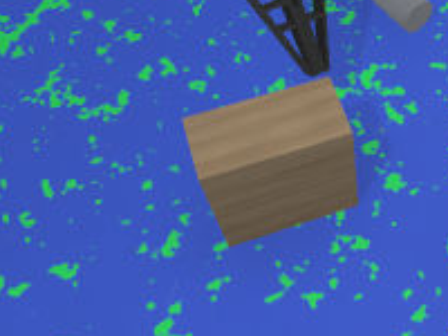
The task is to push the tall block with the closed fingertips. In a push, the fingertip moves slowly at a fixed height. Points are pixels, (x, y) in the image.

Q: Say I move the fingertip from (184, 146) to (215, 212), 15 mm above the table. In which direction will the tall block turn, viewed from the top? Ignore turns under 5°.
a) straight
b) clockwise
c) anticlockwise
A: c
